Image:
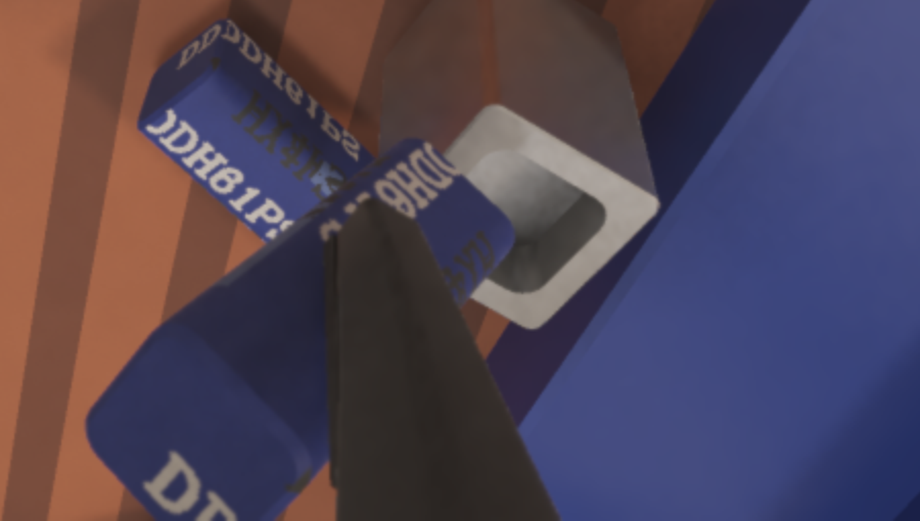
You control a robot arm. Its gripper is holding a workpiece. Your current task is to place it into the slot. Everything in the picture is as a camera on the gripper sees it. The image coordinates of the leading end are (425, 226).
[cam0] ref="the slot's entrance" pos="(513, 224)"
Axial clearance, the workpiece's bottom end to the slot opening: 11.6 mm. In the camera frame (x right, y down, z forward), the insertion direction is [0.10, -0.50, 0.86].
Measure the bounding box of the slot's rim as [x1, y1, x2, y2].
[412, 140, 618, 302]

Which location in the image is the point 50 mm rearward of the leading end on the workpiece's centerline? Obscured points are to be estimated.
(243, 399)

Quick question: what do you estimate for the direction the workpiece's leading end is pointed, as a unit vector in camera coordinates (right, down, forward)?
[0.46, -0.22, 0.86]

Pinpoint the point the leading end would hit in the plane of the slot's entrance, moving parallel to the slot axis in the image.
(425, 174)

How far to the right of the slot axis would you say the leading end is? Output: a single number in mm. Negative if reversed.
-12.0

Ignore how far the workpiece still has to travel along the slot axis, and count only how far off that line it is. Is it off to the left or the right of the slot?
left

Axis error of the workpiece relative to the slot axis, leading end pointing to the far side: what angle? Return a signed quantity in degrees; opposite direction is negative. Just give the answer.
17

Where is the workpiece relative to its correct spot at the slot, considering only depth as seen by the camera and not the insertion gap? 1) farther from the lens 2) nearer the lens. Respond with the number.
2

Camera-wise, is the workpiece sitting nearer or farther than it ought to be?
nearer
